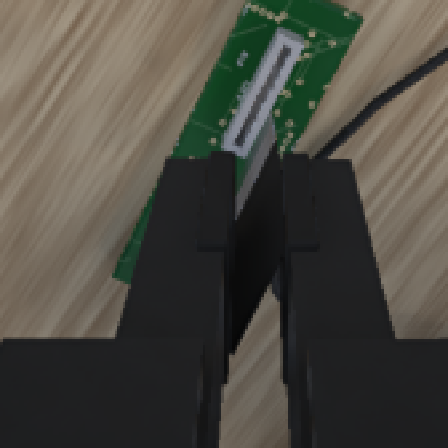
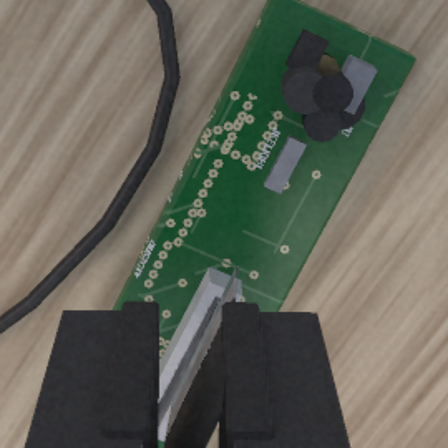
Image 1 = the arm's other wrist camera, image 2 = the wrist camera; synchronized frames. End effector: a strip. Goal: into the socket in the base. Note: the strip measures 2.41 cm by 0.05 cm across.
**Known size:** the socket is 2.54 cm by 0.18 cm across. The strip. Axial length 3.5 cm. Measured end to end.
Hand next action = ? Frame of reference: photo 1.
Swing the strip's rear end 5.3 degrees to the left and 2.7 degrees nearer to the camera, pivoting on its leading end. Turn it 2.2 degrees clockwise, as seen from its rear end. Move the strip 2.7 mm to the right and 10.5 mm nearer to the camera. Then push it straight in.
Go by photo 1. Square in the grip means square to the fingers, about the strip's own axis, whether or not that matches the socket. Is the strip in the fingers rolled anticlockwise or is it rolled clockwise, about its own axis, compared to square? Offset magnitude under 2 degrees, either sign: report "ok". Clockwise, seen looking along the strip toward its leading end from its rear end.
clockwise
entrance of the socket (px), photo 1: [262, 97]
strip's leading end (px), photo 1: [247, 162]
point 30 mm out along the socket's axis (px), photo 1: [261, 176]
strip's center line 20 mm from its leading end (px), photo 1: [254, 228]
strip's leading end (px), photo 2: [205, 333]
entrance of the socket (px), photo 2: [186, 363]
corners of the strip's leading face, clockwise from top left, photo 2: [234, 268], [238, 269], [177, 397], [174, 396]
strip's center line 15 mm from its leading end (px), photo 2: [196, 391]
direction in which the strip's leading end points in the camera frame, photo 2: [0.07, -0.17, 0.98]
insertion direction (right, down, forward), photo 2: [-0.02, -0.22, 0.98]
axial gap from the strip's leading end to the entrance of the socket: 8.1 mm
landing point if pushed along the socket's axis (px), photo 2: [205, 305]
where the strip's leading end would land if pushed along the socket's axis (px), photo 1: [248, 142]
